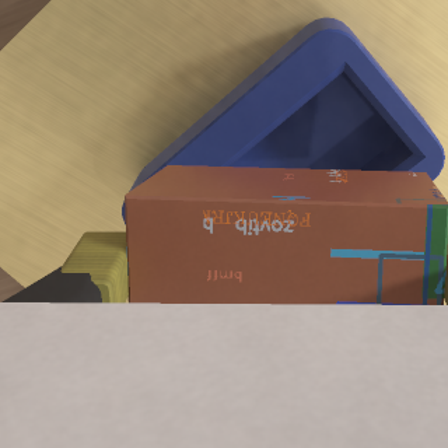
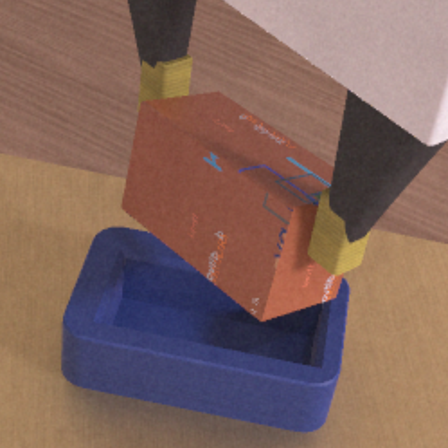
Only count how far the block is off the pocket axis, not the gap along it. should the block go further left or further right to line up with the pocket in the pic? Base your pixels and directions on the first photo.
further left

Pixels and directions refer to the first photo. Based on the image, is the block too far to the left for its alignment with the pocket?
No

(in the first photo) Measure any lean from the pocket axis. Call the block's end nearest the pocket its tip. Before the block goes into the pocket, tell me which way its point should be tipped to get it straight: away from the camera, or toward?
Toward

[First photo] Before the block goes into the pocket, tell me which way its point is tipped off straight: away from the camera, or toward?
Away

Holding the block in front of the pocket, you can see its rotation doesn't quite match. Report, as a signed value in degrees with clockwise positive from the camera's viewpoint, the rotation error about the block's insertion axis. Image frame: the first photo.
+42 degrees

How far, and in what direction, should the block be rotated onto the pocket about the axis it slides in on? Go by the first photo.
42 degrees counterclockwise

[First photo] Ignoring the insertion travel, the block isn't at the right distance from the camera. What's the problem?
It's too far from the camera.

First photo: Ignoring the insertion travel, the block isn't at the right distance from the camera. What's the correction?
Bring it closer to the camera.

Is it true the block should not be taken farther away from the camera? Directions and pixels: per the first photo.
Yes

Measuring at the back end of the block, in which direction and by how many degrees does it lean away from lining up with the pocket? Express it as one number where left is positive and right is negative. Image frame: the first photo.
+4°

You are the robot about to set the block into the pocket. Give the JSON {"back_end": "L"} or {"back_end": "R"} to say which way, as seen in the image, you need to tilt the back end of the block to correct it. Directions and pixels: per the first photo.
{"back_end": "R"}

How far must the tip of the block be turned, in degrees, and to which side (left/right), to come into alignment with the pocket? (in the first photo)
4 degrees, left
